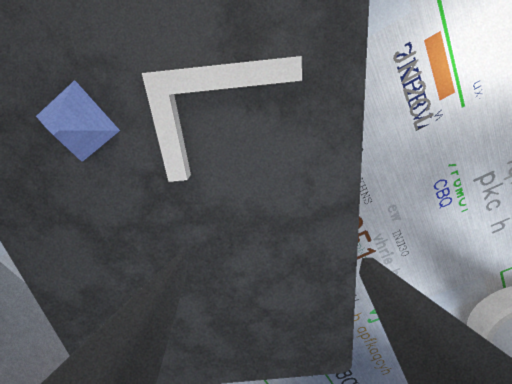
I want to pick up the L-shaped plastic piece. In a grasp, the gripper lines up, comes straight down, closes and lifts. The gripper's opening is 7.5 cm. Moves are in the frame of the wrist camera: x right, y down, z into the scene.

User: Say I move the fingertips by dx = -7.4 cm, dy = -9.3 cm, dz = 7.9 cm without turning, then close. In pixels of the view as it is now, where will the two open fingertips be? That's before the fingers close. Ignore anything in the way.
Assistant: (115, 108) and (217, 109)

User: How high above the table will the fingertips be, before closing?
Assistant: 0.5 cm

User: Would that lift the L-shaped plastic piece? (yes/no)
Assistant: yes

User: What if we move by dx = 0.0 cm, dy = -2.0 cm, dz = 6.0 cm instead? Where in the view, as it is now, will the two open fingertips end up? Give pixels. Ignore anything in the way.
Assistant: (211, 209) and (323, 210)

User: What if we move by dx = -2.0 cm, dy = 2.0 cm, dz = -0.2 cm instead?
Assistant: (137, 315) and (316, 315)

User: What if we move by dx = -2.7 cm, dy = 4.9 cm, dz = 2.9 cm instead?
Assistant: (151, 340) and (289, 340)

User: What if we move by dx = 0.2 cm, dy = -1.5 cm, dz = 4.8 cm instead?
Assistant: (210, 217) and (331, 218)
